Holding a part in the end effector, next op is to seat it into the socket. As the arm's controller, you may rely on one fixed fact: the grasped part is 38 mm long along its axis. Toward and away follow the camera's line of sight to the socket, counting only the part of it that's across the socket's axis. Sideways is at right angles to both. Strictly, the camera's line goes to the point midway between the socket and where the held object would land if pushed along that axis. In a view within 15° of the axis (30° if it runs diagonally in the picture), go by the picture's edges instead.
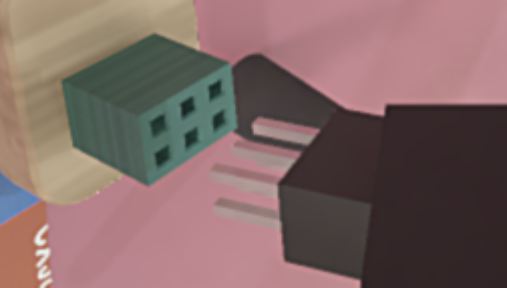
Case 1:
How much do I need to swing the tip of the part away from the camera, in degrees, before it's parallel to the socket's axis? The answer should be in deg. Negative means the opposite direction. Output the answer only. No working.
10

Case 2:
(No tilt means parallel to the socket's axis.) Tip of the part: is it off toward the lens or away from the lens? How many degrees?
Toward the lens, 10°

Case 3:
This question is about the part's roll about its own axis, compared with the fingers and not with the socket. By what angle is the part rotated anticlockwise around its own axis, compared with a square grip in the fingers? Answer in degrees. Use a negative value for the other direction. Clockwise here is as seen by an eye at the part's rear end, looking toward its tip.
0

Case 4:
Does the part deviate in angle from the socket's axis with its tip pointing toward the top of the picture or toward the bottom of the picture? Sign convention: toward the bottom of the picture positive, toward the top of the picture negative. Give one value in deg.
11

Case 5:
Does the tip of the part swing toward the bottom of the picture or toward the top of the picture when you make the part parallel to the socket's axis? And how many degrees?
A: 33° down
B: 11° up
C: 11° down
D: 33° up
B

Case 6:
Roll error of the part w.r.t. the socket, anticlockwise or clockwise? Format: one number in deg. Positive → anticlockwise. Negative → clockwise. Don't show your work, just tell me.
0

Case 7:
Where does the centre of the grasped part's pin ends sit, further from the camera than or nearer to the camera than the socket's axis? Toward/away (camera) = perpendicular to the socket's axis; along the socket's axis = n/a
nearer
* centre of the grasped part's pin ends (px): [237, 164]
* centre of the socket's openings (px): [191, 122]
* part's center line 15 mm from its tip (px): [344, 187]
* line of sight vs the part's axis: 63°

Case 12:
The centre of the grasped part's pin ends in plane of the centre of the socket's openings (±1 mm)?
no
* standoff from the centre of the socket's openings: 13.8 mm
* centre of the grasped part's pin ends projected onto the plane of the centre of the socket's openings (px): [164, 130]
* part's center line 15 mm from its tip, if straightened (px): [327, 206]
